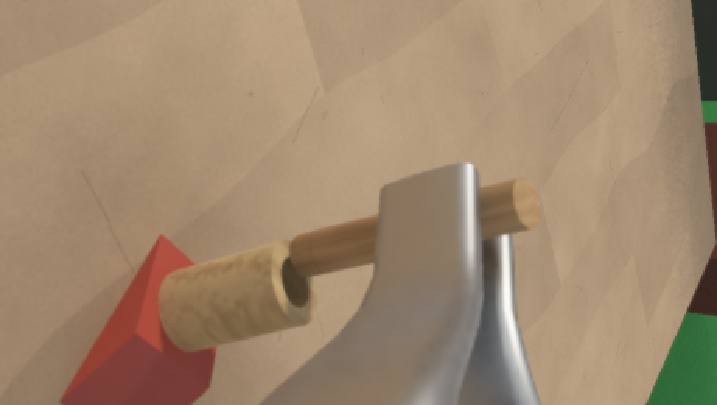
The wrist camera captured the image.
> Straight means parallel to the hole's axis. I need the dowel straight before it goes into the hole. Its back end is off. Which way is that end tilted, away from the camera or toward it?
Toward the camera.
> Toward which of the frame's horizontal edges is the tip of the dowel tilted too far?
Toward the top edge
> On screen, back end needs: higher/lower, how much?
Higher, 2°
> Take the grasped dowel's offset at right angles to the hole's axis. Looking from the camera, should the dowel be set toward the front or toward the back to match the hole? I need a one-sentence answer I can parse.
It should be set toward the front.
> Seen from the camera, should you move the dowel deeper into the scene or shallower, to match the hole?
Shallower
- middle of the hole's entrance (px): (295, 282)
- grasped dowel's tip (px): (305, 255)
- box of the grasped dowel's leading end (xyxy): [289, 233, 320, 277]
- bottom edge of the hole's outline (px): (301, 307)
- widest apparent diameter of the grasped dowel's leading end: 44 px
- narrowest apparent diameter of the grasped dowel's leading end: 30 px
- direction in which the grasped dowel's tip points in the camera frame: [-0.79, 0.20, 0.58]
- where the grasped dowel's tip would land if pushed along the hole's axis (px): (299, 257)
